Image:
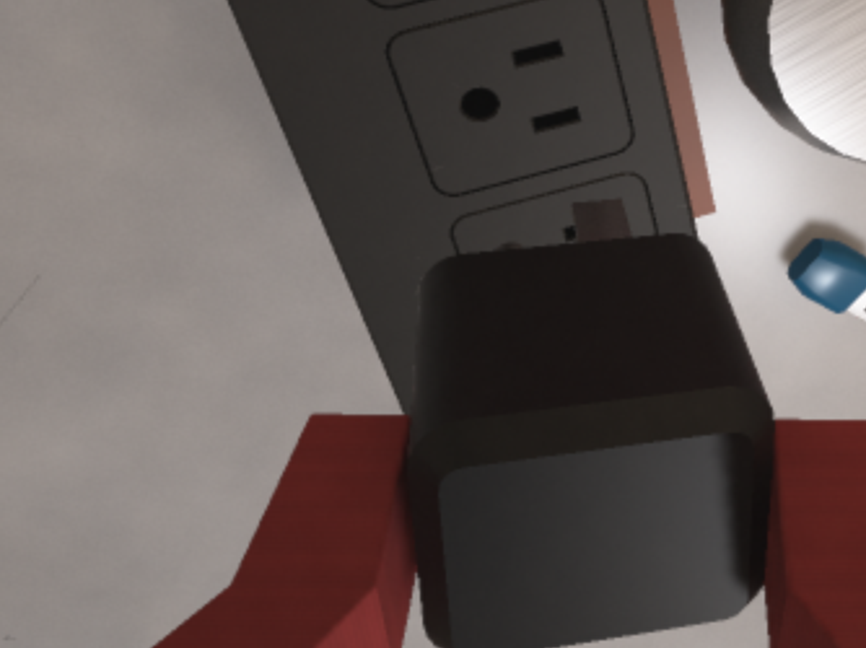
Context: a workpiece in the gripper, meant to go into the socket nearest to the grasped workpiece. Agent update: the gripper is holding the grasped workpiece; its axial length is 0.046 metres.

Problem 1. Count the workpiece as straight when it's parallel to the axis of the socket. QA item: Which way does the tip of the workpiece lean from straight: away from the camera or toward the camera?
The tip leans 5.6° away from the camera.
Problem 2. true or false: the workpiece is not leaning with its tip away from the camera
false
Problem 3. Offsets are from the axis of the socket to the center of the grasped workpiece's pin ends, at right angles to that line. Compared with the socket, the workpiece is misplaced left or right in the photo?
Right
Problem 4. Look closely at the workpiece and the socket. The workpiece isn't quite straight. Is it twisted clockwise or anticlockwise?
clockwise
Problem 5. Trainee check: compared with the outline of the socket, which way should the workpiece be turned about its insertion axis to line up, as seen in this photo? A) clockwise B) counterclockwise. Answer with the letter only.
B
